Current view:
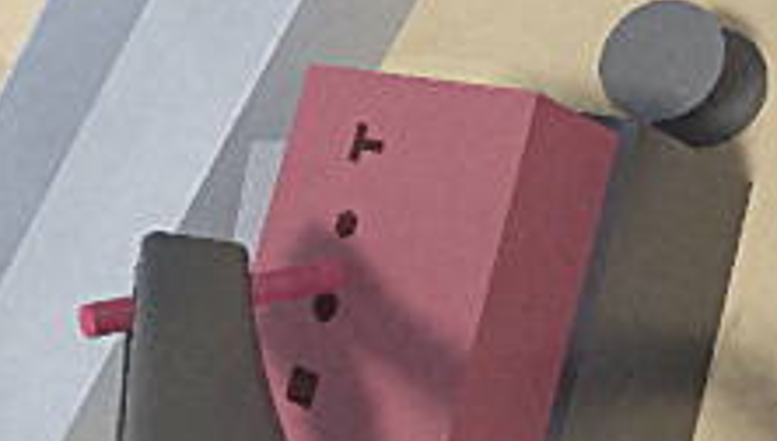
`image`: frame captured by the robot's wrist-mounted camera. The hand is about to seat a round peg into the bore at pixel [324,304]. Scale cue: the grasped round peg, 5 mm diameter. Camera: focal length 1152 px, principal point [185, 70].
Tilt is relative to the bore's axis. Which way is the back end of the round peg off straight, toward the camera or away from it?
Away from the camera, by 11°.

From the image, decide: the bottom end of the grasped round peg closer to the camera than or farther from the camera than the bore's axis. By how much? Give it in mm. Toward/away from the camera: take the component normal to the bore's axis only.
Closer, 3.0 mm

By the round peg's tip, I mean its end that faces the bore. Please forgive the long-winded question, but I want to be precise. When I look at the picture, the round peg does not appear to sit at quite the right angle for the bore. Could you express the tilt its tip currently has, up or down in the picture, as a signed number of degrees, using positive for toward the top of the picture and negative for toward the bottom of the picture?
+21°

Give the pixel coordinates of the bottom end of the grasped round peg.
[344, 272]

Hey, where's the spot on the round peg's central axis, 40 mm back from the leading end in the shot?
[124, 314]

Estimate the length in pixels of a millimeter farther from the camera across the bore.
4.7

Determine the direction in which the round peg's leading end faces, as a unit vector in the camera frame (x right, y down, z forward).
[0.86, -0.06, 0.50]

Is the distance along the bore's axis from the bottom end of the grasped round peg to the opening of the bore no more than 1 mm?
Yes

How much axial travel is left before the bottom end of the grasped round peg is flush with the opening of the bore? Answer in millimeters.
0.4 mm

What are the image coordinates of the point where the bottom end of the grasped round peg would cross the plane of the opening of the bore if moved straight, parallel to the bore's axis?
[346, 272]

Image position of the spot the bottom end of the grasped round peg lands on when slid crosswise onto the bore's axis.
[322, 304]
